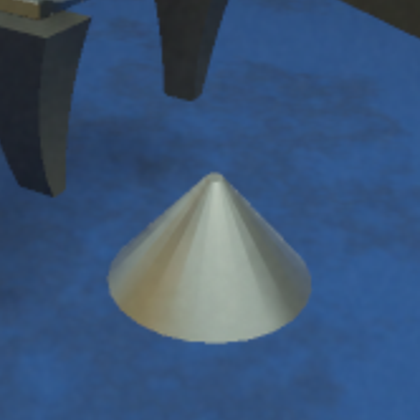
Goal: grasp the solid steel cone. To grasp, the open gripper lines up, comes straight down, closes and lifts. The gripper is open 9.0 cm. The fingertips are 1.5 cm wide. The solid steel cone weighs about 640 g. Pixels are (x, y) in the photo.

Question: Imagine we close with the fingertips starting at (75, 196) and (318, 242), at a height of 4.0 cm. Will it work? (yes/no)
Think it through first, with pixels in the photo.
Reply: Way in: clear.
Between the pads: nothing. They close 0.8 cm to the side of it.
Answer: no
